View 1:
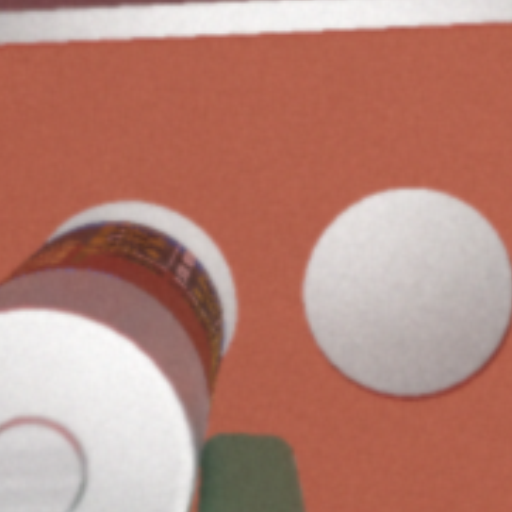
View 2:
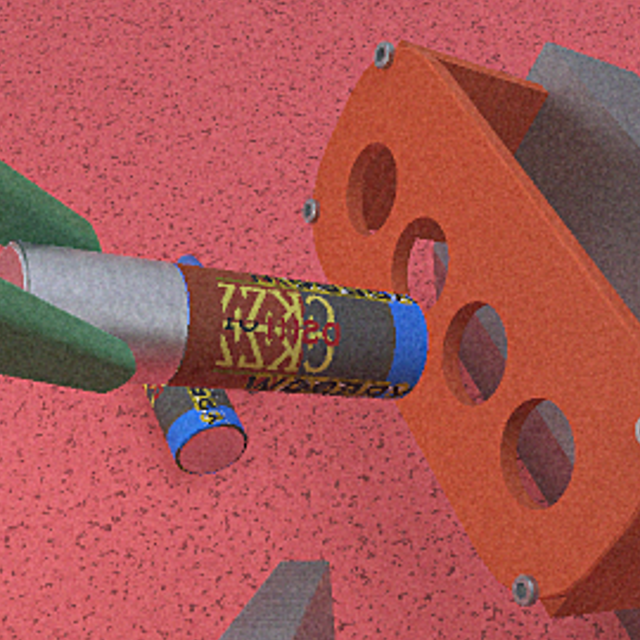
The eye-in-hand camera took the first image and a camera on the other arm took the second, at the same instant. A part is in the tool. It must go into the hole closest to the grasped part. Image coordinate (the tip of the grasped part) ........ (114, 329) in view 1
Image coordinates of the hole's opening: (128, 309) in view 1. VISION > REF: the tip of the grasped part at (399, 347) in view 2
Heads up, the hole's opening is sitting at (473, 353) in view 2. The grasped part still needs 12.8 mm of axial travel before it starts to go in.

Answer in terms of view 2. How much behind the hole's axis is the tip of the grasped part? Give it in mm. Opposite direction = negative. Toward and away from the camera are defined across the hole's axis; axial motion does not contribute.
0
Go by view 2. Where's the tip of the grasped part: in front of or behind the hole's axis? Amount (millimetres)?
0 mm
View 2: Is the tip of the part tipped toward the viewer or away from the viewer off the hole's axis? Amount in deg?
toward, 0.3°
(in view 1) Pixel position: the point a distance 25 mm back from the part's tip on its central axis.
(81, 385)
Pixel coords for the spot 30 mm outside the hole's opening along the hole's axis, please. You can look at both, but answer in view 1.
(91, 368)
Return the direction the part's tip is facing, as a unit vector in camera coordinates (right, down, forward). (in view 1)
[-0.04, -0.06, 1.00]
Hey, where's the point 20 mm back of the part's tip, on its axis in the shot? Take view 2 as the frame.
(265, 333)
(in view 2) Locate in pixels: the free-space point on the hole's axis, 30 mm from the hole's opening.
(286, 335)
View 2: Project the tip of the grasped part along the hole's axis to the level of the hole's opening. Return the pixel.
(473, 354)
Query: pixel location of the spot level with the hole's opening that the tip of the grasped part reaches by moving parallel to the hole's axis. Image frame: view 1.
(128, 307)
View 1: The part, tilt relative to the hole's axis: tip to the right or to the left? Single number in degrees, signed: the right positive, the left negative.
-0.4
